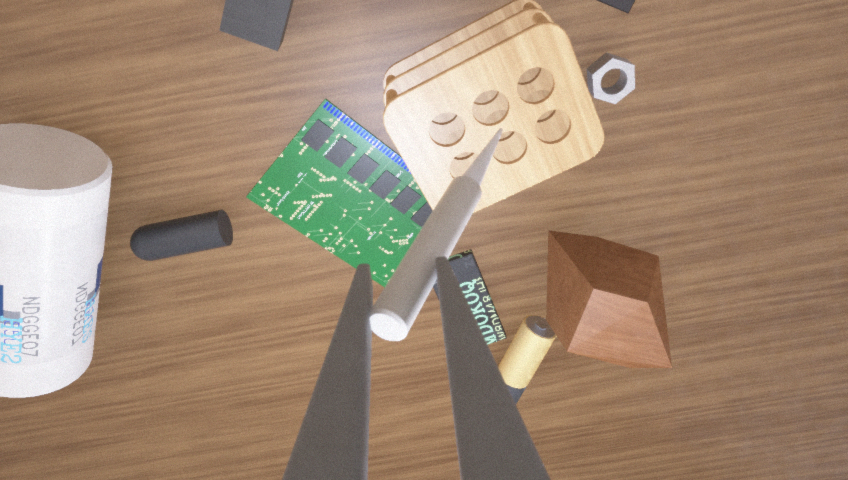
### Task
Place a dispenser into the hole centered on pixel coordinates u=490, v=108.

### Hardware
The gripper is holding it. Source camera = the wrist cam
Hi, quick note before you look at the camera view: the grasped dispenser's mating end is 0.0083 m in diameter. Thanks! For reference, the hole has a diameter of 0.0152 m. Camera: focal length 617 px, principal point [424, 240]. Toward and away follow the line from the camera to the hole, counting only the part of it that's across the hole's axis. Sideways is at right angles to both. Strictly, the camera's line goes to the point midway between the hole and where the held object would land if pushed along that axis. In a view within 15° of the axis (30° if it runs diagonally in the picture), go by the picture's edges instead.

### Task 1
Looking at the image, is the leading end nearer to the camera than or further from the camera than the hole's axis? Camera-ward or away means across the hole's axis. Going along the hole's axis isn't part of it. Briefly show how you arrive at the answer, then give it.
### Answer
Leading end at [501, 129], hole at [490, 108]
Gap along the axis ≈ 5.0 mm
Pushed straight in, it lands at [499, 125]
Its miss has a component of 18.6 px further from the camera
Scale that way ≈ 2.27 px/mm
Offset = 18.6 / 2.27 = 8.2 mm
Answer: Further

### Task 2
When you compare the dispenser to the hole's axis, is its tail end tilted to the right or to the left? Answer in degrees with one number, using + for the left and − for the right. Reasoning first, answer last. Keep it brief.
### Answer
Leading end at [501, 129]
50 mm back along its center line: [461, 197]
If it were straight, that would be at [524, 186]
The difference has a component of 62.6 px to the left
At about 2.94 px/mm, that's 62.6 / 2.94 = 21.3 mm
Its tail end leans asin(21.3 / 50) = 25° that way, so its leading end points to the right
Answer: 25

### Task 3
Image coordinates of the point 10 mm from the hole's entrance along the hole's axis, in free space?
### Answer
[494, 117]
